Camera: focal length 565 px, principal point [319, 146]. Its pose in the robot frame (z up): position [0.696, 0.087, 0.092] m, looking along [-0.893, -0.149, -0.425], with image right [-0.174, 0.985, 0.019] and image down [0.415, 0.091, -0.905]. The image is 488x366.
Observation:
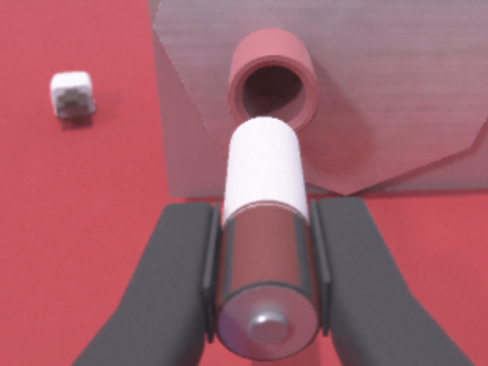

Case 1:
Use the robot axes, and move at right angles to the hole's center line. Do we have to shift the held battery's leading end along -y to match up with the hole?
No

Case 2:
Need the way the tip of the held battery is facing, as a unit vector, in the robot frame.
[-0.96, -0.27, 0.04]

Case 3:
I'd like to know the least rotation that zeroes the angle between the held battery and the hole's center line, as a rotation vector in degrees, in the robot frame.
[1, -2, 0]

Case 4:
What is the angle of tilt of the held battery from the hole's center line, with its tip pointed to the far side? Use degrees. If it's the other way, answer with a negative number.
-2

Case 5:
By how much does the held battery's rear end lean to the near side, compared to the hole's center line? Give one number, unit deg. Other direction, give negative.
-2

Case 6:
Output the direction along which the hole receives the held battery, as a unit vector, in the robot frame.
[-0.96, -0.27, 0.00]

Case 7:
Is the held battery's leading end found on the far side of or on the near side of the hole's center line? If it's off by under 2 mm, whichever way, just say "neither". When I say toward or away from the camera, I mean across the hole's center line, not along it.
Far side

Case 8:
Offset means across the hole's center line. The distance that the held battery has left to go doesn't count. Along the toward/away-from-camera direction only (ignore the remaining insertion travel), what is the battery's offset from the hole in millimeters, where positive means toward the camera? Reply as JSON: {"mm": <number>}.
{"mm": -2.6}
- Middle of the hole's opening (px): [273, 98]
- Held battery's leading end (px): [264, 147]
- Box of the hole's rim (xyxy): [241, 67, 306, 127]
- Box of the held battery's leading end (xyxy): [230, 116, 298, 176]
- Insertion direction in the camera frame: [-0.10, -0.42, 0.90]
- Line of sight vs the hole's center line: 20°
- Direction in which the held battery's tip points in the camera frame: [-0.09, -0.46, 0.88]
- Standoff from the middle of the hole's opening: 22.3 mm
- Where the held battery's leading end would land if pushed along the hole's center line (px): [263, 108]
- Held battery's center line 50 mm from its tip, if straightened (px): [268, 312]
